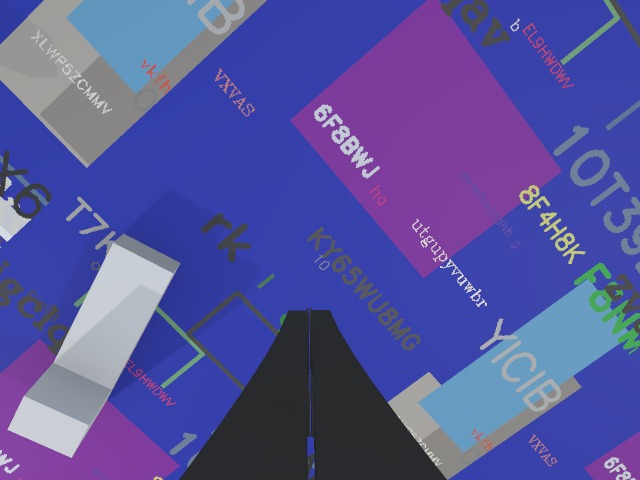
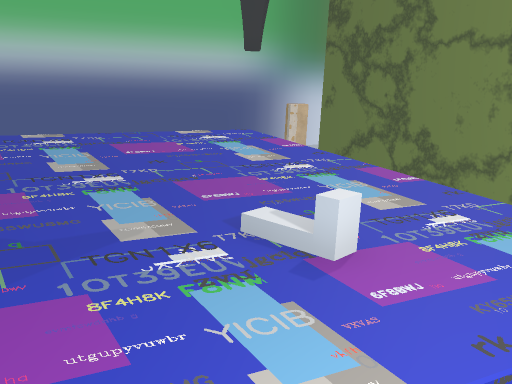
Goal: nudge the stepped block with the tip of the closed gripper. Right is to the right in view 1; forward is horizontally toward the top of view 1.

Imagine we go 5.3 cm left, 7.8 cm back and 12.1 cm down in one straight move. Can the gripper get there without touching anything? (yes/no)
yes
